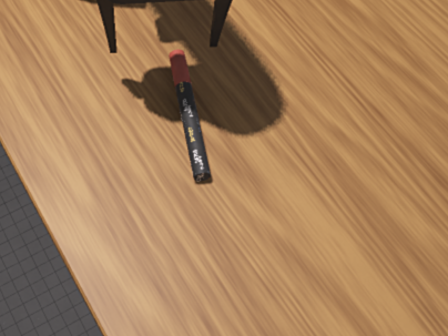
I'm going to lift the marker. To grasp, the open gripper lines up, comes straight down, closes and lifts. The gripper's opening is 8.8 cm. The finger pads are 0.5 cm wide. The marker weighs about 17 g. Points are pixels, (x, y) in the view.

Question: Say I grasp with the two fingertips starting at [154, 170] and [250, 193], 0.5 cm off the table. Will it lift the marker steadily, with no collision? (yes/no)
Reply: no
